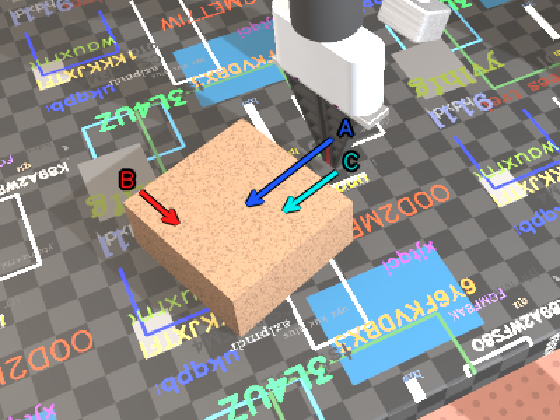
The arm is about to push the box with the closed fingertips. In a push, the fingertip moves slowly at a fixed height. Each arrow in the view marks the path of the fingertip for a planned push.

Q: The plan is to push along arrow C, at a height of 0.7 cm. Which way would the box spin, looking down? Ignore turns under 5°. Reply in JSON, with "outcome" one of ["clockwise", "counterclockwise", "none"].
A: {"outcome": "none"}
